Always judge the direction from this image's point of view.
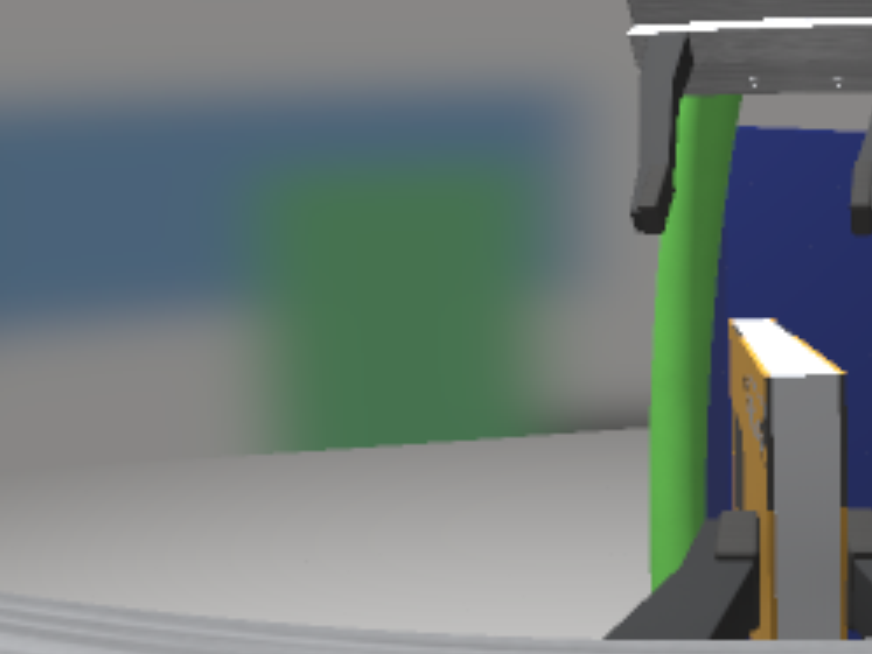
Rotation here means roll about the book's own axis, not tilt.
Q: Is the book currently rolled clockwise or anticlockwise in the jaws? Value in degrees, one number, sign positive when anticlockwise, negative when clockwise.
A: 1

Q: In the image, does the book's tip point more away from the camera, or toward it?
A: away
